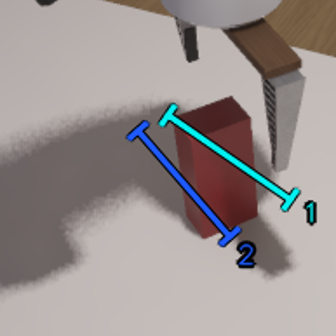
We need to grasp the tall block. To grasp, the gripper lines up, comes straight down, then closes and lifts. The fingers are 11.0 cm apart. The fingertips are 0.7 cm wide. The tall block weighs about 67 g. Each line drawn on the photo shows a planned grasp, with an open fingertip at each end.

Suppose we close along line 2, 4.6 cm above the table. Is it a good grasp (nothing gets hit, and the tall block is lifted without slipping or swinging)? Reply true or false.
false
